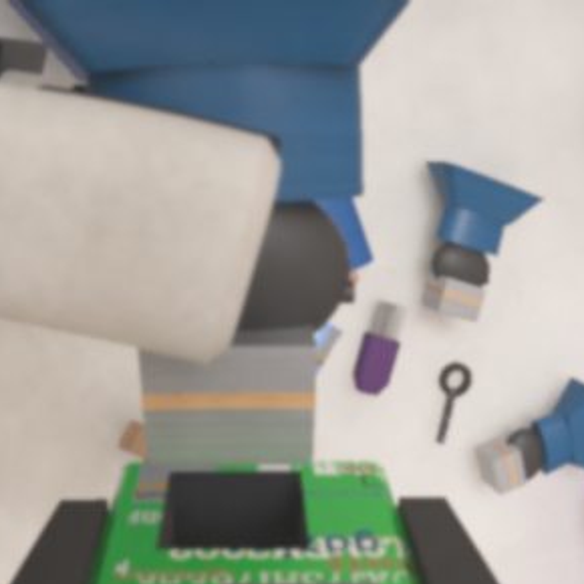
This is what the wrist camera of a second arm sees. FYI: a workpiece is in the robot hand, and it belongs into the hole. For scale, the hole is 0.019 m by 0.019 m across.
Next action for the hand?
It's lined up and straight, so push it straight in.
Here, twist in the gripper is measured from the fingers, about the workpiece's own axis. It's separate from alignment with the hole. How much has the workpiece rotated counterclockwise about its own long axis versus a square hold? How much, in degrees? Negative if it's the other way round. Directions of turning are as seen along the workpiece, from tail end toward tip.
0.0
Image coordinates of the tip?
x=232, y=430
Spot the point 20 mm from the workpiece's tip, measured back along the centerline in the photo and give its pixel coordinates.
x=228, y=273
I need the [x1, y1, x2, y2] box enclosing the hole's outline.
[155, 470, 310, 550]
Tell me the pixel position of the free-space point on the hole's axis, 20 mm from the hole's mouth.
x=230, y=366
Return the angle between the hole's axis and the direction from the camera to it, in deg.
56.9
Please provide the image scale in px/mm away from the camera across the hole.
4.1
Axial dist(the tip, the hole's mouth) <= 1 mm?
No
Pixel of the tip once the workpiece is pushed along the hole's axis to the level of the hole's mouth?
x=234, y=507
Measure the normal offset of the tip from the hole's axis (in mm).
0.0
